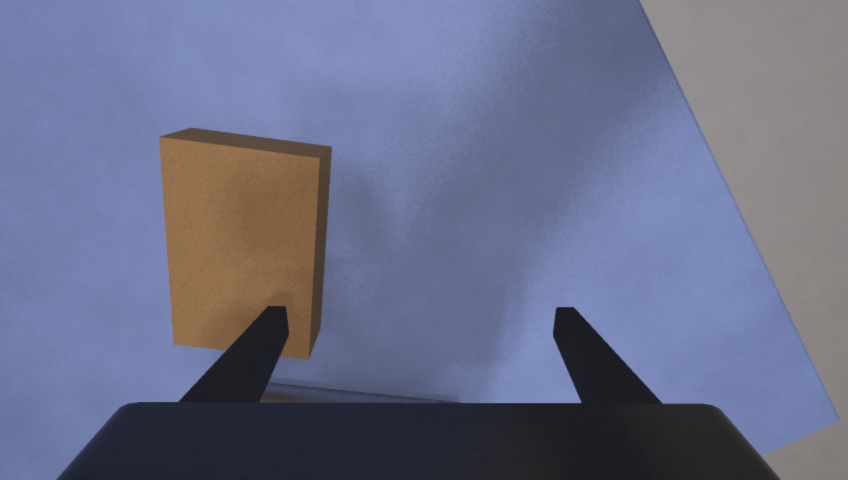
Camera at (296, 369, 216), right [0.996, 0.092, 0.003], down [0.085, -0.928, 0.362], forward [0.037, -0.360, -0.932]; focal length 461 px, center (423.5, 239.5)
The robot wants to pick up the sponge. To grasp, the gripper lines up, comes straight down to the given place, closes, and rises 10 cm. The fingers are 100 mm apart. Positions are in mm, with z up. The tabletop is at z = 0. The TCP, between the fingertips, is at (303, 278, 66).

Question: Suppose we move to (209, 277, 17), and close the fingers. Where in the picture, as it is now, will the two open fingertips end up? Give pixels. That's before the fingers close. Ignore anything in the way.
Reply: (113, 251) and (327, 252)

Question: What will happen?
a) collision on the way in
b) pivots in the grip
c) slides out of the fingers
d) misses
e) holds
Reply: e
